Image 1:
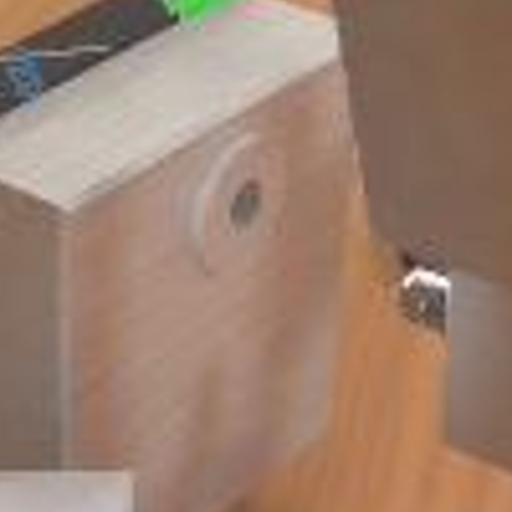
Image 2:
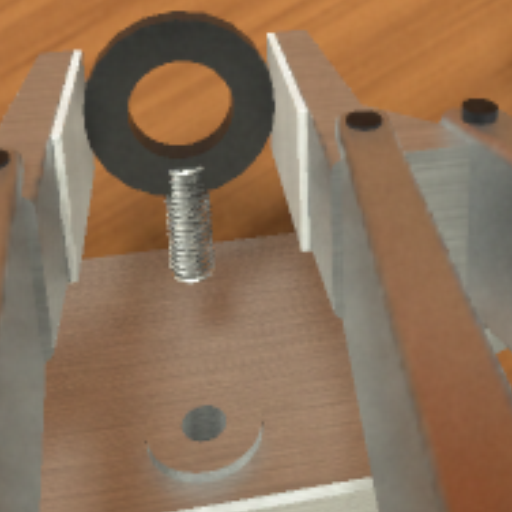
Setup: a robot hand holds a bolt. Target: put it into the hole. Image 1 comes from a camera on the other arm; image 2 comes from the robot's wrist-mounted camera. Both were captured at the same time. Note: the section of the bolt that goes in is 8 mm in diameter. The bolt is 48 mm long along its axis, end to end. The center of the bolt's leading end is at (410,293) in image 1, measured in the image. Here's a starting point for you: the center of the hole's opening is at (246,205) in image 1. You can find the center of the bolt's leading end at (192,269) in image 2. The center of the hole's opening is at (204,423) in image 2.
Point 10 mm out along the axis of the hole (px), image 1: (300,228)
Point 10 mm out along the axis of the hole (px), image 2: (200,375)
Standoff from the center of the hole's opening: 29.5 mm
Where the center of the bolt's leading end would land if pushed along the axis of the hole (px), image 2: (203,410)
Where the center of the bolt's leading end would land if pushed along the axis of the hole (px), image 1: (245,223)

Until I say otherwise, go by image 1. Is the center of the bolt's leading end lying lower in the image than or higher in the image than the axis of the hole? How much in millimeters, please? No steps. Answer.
2.4 mm lower

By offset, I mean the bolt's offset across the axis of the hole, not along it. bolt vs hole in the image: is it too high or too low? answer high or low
low

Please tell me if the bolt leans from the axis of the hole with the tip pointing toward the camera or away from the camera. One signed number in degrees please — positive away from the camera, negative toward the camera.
2

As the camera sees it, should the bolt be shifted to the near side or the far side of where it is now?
the near side

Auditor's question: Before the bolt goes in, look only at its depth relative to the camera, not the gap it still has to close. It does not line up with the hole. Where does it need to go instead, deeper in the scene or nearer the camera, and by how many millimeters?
Nearer the camera, 1.8 mm

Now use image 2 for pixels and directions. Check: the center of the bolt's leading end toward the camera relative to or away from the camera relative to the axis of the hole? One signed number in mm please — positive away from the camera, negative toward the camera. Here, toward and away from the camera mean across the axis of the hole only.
3.0

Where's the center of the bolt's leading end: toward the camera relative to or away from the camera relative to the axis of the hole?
Away
